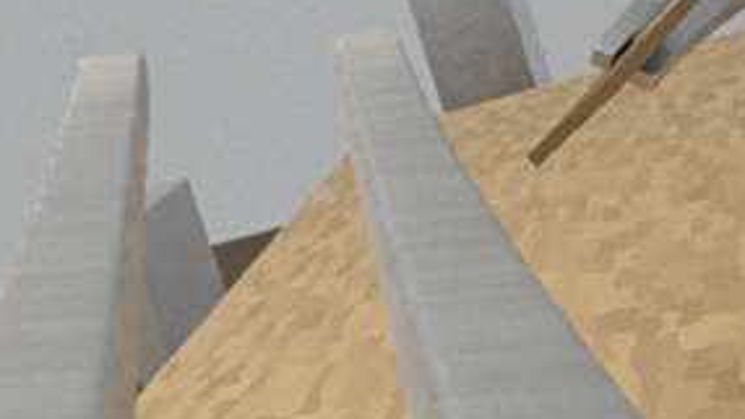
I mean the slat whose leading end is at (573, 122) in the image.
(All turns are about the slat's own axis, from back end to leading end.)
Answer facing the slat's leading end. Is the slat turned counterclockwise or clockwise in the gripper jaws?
clockwise

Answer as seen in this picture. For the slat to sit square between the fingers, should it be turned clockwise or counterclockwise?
counterclockwise

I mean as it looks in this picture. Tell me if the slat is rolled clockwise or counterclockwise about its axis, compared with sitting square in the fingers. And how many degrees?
clockwise, 19.8°

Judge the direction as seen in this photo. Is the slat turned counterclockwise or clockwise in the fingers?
clockwise
